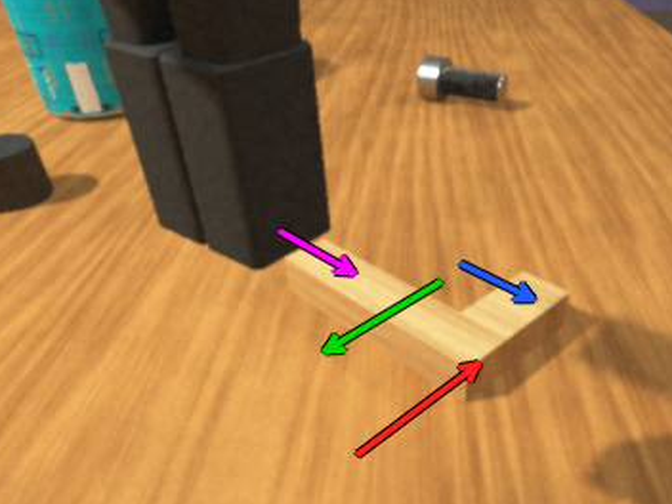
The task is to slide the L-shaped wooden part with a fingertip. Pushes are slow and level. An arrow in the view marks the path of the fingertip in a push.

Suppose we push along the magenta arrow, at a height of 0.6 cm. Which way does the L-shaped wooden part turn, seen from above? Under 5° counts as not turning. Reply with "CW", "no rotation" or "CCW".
no rotation
